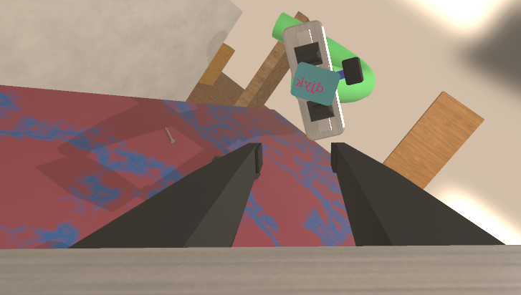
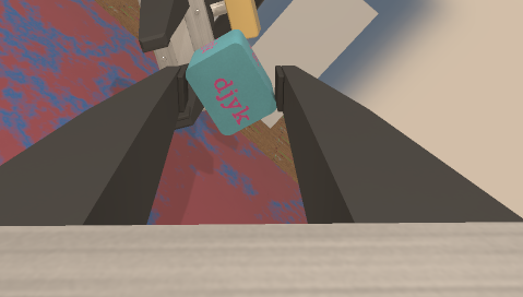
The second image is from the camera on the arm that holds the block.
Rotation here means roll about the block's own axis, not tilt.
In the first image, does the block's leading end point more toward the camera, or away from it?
toward
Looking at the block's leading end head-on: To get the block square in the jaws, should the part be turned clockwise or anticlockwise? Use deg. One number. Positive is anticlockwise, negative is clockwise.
30
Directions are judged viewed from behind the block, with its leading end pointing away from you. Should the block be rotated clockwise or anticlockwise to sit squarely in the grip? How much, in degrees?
clockwise, 30°
